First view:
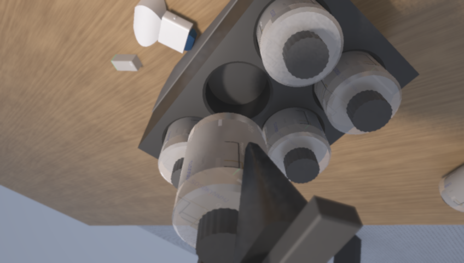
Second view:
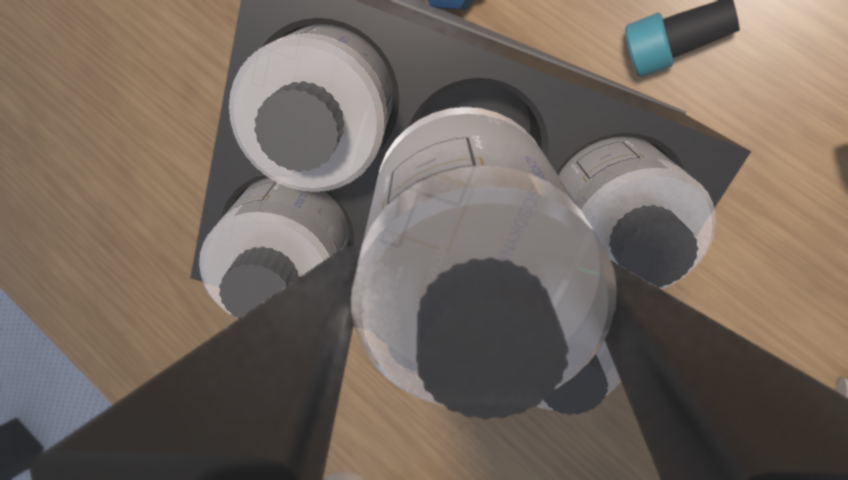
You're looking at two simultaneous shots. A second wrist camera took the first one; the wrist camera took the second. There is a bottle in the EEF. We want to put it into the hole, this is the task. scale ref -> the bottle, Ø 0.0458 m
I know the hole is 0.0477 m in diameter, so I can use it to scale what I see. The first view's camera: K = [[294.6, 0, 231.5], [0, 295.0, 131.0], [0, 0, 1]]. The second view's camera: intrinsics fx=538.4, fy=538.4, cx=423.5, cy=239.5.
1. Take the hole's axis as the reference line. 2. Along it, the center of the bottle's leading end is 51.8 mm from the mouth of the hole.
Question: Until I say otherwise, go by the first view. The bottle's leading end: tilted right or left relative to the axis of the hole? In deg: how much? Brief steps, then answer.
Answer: Leading end at (226, 144)
50 mm back along its center line: (225, 209)
If it were straight, that would be at (225, 210)
The difference has a component of 0.1 px right
At about 2.2 px/mm, that's 0.1 / 2.2 = 0.0 mm
Its tail end leans asin(0.0 / 50) = 0° that way
Final answer: 0°
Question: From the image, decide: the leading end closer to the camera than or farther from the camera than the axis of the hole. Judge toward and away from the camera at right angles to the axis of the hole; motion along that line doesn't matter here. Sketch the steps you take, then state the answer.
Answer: The first view: leading end at (226, 144), hole at (237, 95)
The second view: leading end at (462, 191), hole at (475, 151)
Let g be the gap along the axis, d the offset away from the first view's camera, and s the offset to the right in the first view
s ≈ -7.3 mm
In the first view it looks 28.6 mm out along the axis: 0.46 g + 0.88 d + 0.03 s = 28.6
In the second view it looks -5.9 mm across the axis (right is positive): -1.0 d + 0.08 s = -5.9
Solving: g = 52.5 mm, d = 5.3 mm
Final answer: farther
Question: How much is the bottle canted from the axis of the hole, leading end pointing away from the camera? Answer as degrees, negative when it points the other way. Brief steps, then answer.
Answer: Leading end at (226, 144)
50 mm back along its center line: (225, 209)
If it were straight, that would be at (225, 210)
The difference has a component of 1.0 px closer to the camera
At about 1.48 px/mm, that's 1.0 / 1.48 = 0.7 mm
Its tail end leans asin(0.7 / 50) = 1° that way, so its leading end points farther from the camera
Final answer: 1
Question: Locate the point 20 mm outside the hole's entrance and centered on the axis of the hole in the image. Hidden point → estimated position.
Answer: (238, 109)
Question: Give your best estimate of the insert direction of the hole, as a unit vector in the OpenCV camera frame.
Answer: [0.00, -0.57, 0.82]
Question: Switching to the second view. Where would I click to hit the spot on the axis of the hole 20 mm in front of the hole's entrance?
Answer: (480, 170)
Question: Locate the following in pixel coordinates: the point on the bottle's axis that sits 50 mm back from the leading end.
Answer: (479, 289)
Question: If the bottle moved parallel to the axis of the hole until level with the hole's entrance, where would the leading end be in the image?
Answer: (455, 137)
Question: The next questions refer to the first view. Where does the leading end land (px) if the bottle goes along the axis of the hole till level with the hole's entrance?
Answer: (227, 101)
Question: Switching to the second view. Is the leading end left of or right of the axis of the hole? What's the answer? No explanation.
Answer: left
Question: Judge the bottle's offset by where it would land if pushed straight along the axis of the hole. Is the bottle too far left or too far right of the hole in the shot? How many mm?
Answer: Left, 6.3 mm
